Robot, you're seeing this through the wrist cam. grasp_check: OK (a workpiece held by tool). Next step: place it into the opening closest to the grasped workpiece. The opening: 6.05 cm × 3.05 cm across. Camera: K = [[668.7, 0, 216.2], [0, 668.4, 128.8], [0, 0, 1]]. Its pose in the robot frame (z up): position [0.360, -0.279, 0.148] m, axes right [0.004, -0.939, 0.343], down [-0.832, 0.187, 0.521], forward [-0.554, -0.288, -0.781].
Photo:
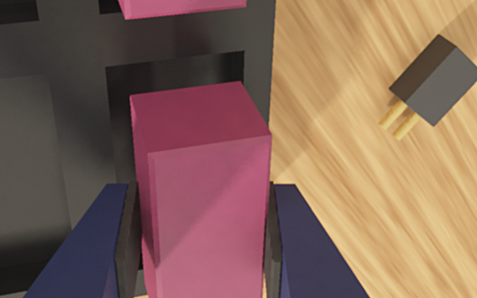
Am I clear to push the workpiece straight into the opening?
Yes. It's lined up and straight, so push it straight in.
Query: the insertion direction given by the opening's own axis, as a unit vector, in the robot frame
[0.00, -0.09, -1.00]
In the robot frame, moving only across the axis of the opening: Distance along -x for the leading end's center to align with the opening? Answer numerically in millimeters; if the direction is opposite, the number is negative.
1.7
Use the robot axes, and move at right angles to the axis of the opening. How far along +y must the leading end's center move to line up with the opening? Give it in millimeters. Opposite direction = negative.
0.0
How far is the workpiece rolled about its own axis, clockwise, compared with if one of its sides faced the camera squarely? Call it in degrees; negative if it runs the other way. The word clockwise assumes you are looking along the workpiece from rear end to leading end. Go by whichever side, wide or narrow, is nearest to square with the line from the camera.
15
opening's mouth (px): [180, 170]
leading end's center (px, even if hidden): [187, 187]
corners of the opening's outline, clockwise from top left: [104, 66], [244, 50], [238, 251], [125, 272]
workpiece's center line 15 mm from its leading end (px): [203, 230]
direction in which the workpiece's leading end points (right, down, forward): [-0.26, -0.53, 0.81]
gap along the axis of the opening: 8.6 mm
